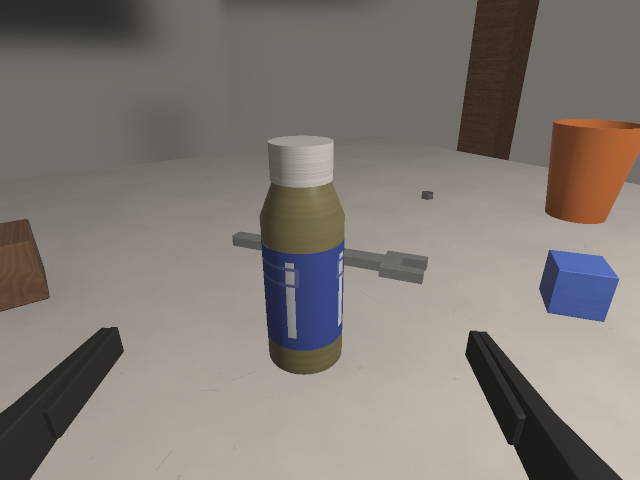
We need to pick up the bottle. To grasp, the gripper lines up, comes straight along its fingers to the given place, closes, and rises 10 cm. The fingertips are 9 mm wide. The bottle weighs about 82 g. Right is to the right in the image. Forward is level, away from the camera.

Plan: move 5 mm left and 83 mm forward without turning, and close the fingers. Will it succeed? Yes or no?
Yes
